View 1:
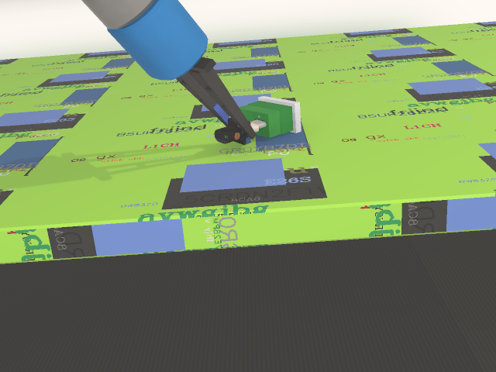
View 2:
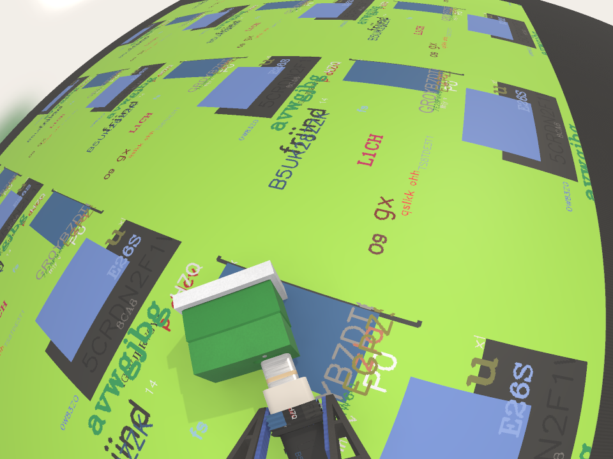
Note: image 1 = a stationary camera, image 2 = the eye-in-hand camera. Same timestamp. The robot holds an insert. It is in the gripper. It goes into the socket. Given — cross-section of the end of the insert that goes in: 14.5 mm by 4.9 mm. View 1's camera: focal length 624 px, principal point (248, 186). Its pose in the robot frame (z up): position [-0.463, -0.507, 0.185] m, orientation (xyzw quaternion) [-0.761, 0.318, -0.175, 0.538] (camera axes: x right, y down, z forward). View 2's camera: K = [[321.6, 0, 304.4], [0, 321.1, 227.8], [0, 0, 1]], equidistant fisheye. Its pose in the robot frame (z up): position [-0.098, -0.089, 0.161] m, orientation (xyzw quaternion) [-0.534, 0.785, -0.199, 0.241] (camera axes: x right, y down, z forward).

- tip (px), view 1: (261, 123)
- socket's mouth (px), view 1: (259, 121)
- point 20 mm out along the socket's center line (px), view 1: (244, 126)
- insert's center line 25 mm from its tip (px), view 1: (243, 129)
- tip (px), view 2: (275, 358)
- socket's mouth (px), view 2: (267, 358)
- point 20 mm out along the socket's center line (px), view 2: (280, 398)
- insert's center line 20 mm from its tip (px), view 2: (289, 398)
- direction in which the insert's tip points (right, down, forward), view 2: [-0.34, -0.73, 0.59]
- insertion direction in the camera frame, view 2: [-0.31, -0.74, 0.59]
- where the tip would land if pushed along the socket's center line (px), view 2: (274, 356)
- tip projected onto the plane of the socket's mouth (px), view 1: (261, 122)
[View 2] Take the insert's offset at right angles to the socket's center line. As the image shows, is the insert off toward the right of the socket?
Yes
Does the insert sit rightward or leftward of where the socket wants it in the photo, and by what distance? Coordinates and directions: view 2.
Rightward, 3.2 mm
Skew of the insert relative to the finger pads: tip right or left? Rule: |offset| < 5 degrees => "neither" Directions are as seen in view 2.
left
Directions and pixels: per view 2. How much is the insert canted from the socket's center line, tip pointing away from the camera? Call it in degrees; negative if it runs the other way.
0
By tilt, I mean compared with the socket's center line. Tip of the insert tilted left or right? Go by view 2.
Left
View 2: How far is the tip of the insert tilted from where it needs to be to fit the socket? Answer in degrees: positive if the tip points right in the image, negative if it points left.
-2°
